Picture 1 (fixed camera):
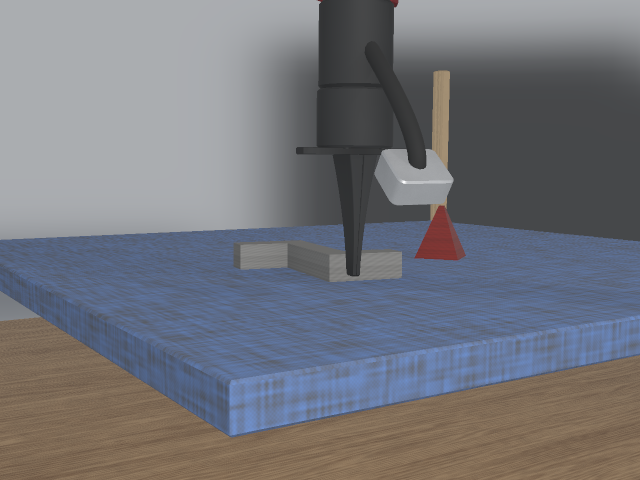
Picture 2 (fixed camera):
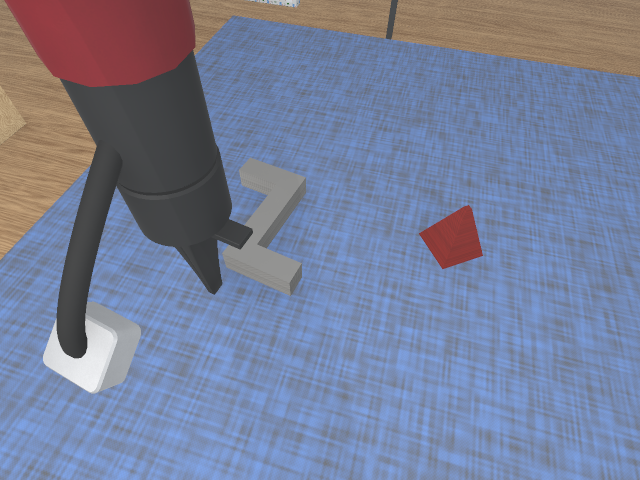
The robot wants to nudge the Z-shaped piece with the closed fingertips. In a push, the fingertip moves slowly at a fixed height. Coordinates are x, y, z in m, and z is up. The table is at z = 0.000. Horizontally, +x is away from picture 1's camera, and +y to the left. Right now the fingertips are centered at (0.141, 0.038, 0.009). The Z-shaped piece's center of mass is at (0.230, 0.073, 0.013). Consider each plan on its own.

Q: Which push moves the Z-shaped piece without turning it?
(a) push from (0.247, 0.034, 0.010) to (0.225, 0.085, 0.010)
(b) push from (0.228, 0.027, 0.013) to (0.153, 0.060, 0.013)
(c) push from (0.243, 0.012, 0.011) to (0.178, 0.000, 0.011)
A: (a)
